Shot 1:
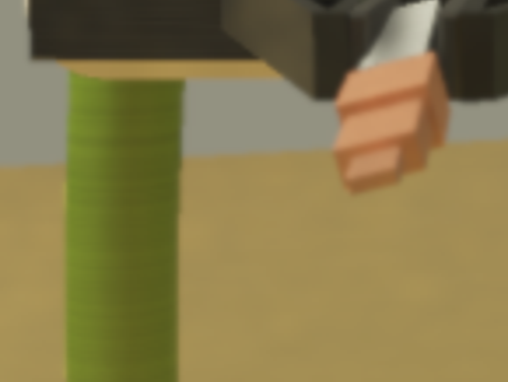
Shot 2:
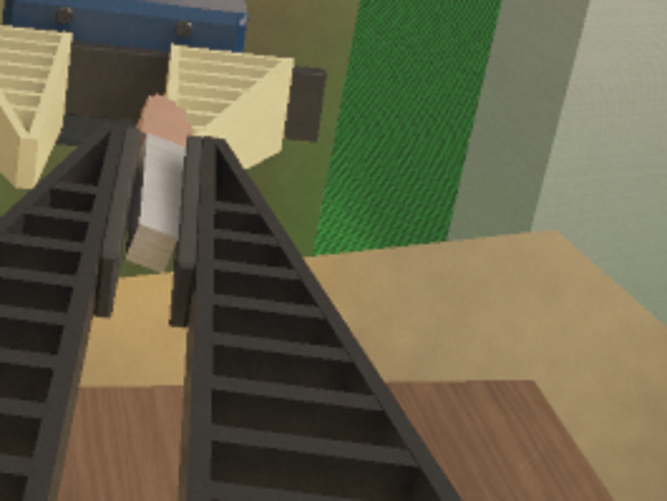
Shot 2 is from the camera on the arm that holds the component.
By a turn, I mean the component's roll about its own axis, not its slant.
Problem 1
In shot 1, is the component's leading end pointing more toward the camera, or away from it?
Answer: Toward
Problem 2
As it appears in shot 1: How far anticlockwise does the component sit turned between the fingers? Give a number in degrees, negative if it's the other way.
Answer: 14.6
